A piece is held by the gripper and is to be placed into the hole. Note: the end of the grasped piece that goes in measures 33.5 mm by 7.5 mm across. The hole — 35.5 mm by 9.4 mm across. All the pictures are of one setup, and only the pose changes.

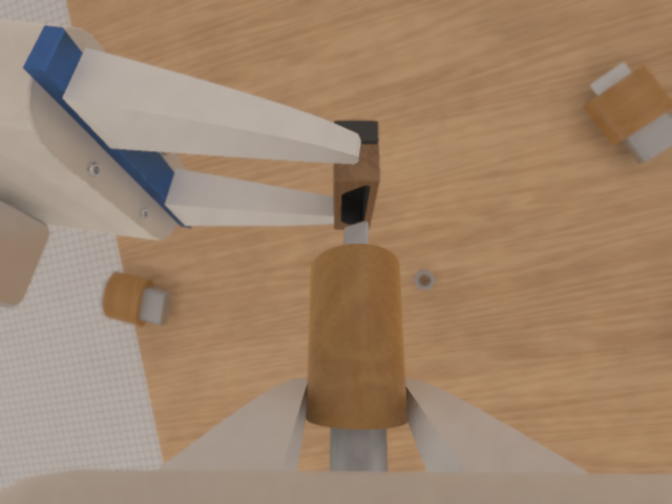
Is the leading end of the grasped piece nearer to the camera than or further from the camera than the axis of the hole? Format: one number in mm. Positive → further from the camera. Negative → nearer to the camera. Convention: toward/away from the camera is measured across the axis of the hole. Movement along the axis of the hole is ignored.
0.0
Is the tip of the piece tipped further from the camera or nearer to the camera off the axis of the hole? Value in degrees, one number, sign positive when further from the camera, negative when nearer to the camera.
0
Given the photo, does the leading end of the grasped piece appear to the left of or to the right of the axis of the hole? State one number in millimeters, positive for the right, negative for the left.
0.0
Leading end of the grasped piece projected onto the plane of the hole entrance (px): (353, 209)

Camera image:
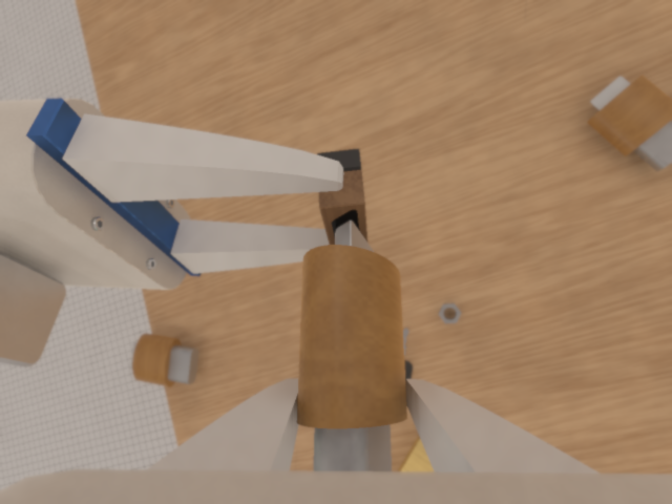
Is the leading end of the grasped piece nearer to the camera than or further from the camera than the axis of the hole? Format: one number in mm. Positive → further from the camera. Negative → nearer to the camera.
-3.2
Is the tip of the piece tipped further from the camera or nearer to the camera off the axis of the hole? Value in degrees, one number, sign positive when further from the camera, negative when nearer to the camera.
-7
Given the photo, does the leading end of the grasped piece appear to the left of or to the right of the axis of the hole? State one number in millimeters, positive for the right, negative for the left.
2.5
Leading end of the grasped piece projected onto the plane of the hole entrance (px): (353, 231)

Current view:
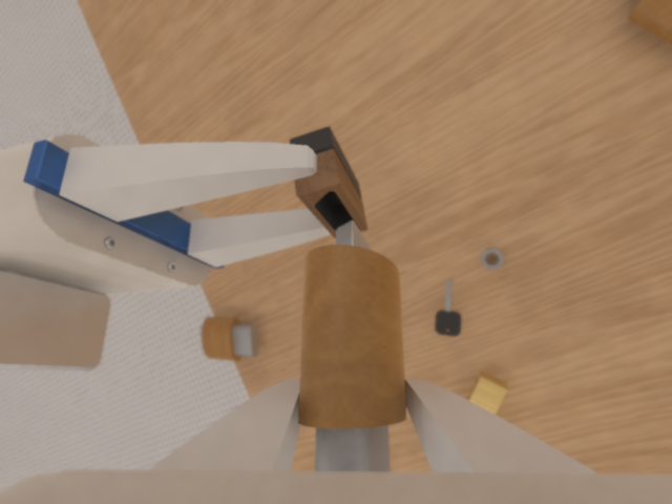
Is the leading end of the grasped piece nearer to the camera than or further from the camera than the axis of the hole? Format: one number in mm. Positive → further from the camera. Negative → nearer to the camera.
-0.9
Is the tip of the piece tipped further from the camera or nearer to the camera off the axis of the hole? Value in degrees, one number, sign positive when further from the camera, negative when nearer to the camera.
-1
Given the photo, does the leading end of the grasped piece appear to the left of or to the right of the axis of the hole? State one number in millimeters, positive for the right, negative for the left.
4.9
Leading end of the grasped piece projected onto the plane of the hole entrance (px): (349, 212)

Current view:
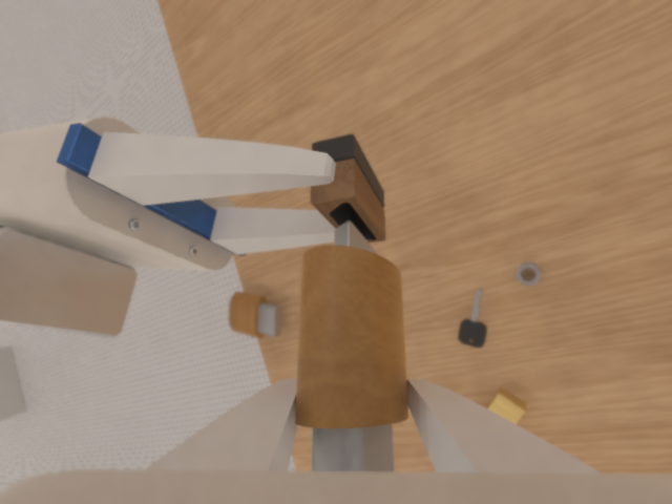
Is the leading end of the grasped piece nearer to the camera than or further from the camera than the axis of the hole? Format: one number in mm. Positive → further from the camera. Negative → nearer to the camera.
0.2
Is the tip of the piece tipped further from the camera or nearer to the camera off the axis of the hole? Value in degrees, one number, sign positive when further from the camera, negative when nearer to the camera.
0
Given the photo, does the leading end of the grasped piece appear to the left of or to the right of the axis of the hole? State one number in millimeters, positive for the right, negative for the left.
0.8
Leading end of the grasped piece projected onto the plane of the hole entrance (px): (354, 224)

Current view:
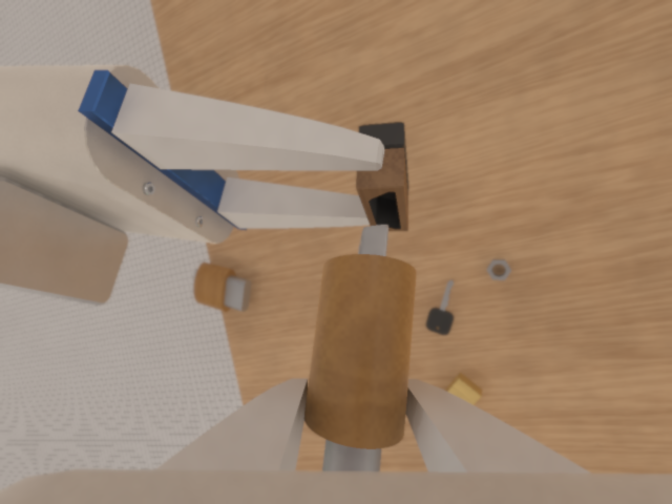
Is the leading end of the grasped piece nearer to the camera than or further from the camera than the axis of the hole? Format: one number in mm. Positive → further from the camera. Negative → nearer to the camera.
-5.1
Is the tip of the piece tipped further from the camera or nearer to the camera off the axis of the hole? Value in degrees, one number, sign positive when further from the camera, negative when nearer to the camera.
-4
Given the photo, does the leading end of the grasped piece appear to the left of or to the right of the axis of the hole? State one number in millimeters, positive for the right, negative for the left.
-4.5
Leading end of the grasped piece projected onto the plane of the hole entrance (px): (372, 207)

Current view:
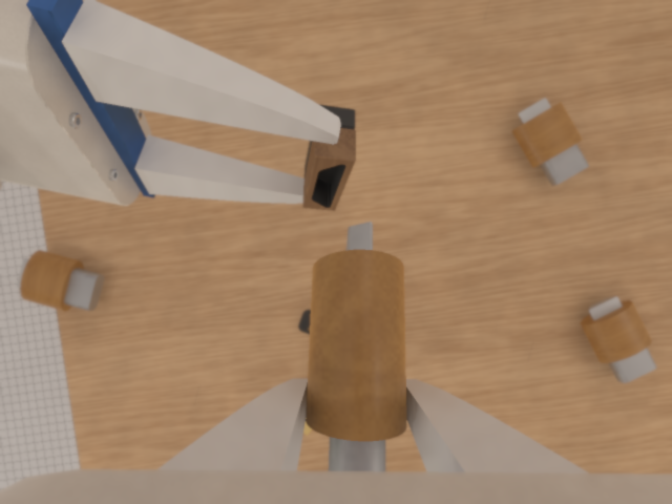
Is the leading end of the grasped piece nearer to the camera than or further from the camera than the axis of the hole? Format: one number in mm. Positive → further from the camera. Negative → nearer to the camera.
-12.8
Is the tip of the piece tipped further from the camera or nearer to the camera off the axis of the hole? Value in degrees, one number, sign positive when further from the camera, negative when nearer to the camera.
-5
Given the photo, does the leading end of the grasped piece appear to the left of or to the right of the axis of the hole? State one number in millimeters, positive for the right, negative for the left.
11.9
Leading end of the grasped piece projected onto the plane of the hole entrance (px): (357, 170)

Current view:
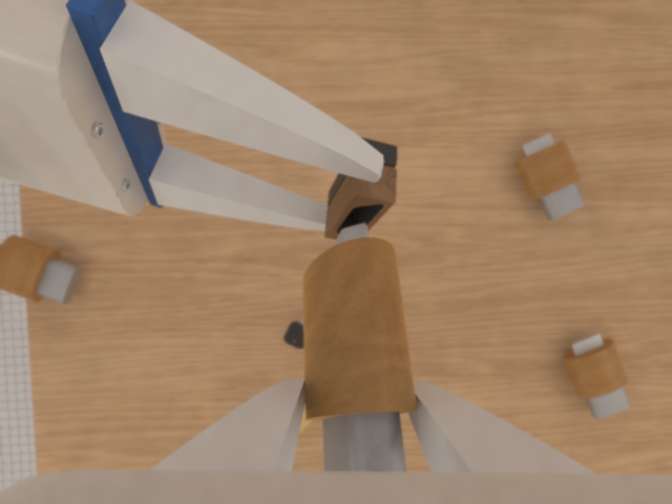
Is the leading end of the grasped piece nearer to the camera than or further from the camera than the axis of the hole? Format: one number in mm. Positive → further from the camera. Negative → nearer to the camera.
-1.2
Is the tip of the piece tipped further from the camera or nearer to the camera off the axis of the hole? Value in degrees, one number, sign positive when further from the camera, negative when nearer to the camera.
5
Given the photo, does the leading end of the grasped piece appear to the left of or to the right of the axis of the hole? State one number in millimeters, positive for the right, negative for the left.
-3.8
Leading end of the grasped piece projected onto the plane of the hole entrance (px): (345, 220)

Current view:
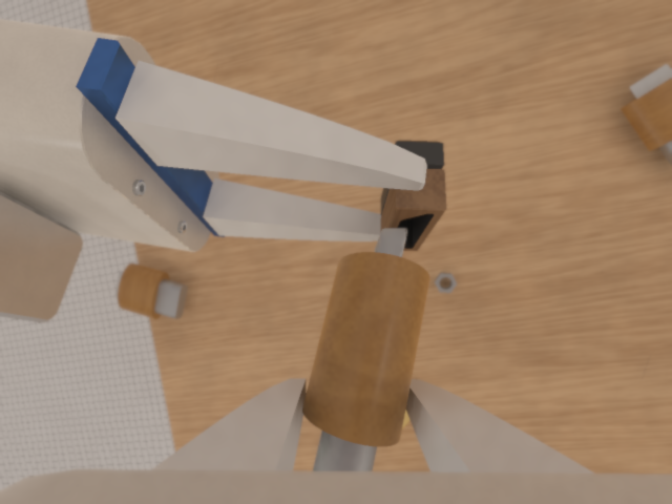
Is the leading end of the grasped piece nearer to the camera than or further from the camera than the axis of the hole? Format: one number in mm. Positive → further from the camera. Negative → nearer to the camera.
-1.1
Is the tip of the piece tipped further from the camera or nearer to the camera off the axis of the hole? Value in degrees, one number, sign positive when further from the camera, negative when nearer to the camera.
-1
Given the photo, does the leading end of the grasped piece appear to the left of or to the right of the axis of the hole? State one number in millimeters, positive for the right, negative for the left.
-6.6
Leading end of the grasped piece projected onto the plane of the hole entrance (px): (389, 232)
